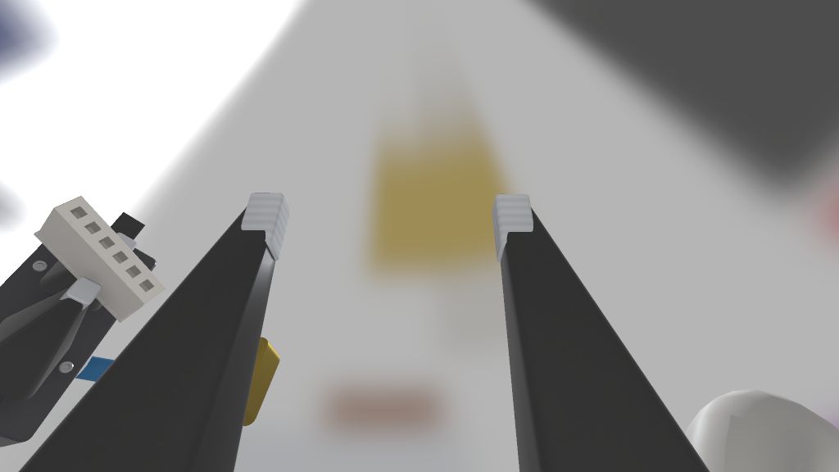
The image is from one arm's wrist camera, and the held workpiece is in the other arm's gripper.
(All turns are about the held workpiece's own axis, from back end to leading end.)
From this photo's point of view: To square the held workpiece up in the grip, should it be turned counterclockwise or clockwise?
Counterclockwise
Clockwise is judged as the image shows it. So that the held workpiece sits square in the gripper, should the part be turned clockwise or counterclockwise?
Counterclockwise
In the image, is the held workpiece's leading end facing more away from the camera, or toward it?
Toward
